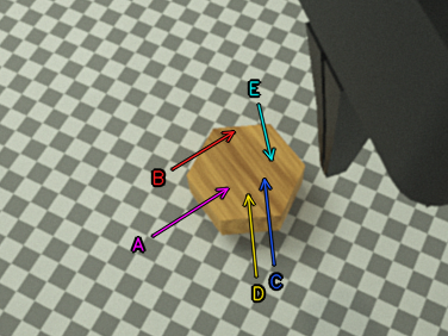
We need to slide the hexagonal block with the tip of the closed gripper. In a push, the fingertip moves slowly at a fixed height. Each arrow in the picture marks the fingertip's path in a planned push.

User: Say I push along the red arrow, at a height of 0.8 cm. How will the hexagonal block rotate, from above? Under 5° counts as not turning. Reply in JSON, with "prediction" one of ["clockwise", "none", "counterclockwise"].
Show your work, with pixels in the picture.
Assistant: The push goes from [172, 169] to [233, 132].
In the picture, it goes mostly right.
The center of mass is at [246, 179].
The push's line passes above the center of mass.
Pushing right, above the center of mass, turns it clockwise.
Answer: {"prediction": "clockwise"}
